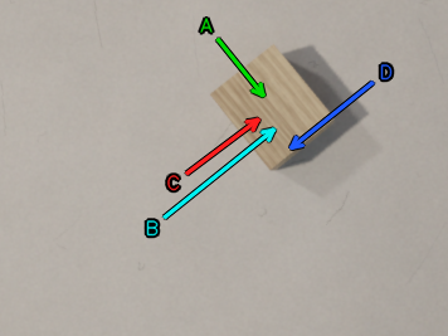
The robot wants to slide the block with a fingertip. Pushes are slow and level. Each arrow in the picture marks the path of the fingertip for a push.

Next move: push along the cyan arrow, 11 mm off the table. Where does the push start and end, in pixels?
From (164, 217) to (273, 129)

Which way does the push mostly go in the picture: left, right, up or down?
right

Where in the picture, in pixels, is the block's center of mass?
(274, 109)

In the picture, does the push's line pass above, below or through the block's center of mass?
Below it

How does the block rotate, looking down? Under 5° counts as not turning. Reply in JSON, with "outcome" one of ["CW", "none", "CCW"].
{"outcome": "CCW"}
